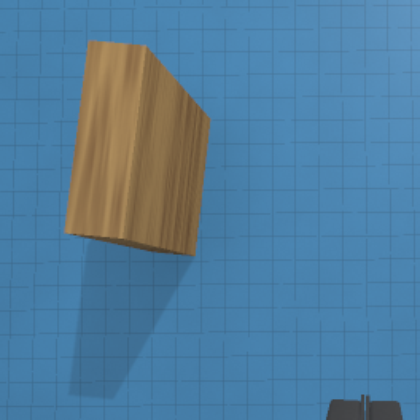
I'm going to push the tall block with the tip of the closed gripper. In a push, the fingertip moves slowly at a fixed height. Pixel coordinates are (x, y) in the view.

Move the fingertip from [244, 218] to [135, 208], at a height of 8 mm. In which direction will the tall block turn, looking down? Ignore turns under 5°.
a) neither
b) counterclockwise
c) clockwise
c
